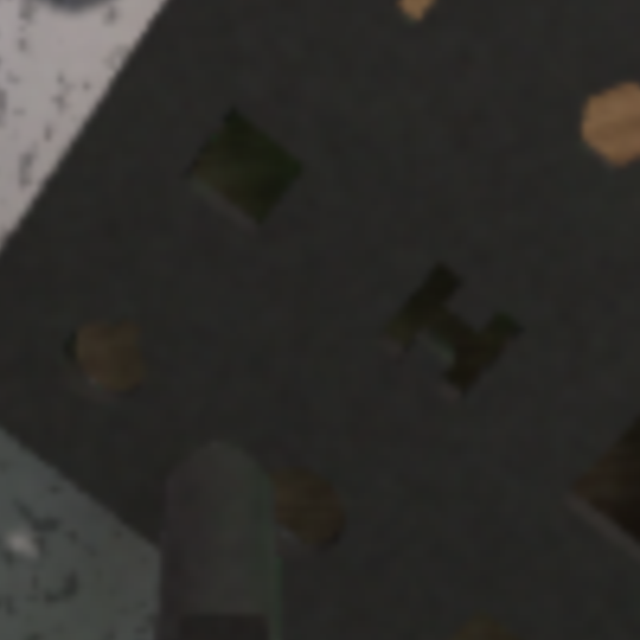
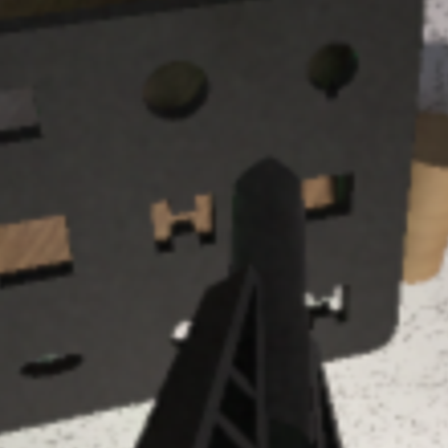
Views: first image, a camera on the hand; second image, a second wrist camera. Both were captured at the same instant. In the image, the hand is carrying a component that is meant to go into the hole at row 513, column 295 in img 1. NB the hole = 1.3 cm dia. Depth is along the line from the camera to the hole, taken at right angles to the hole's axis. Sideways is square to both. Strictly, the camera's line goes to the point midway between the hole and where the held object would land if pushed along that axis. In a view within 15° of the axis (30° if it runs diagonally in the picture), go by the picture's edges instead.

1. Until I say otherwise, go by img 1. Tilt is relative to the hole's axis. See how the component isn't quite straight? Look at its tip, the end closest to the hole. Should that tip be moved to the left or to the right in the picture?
Right
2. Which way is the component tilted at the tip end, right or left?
Left
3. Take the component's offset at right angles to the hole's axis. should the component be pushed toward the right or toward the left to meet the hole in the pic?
toward the right
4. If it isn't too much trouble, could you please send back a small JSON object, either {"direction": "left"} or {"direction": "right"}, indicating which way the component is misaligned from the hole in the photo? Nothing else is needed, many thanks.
{"direction": "left"}
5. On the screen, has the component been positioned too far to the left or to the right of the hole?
It has been positioned too far to the left.
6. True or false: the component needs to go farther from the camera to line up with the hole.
True
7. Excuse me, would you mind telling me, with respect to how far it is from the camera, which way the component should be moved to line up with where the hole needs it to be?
Farther from the camera
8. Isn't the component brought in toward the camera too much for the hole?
Yes
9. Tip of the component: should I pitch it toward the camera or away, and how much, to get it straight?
Away, 4°
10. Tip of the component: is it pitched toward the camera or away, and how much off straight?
Toward, 4°
